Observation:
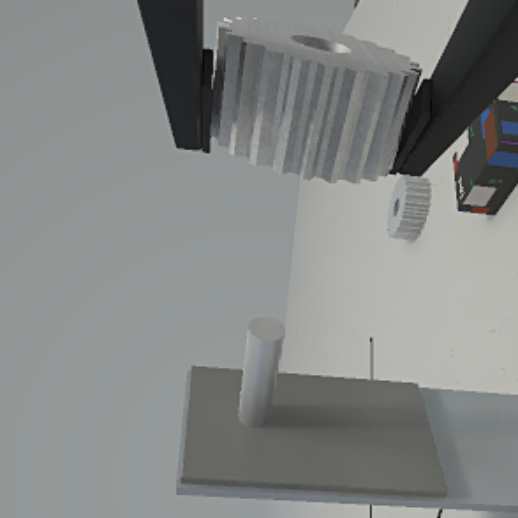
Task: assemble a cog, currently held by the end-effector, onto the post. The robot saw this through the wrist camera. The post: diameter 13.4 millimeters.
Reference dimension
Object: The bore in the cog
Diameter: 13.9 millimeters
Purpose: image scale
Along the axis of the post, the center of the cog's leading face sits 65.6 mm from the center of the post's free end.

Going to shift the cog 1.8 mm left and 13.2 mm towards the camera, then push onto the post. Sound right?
Not yet. That move goes the wrong way. Tilt the cog's rear end 2° left and 6° towards the camera, pivoting on its leading end. Move the cog 1.8 mm left and 13.2 mm away from the camera. Then push it straight on.

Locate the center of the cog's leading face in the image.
(301, 146)

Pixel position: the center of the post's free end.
(267, 328)

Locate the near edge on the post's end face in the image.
(265, 340)

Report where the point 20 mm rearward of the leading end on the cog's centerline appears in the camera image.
(321, 45)

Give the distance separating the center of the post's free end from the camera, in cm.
20.1 cm

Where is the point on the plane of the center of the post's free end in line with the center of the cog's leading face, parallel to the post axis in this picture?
(268, 352)
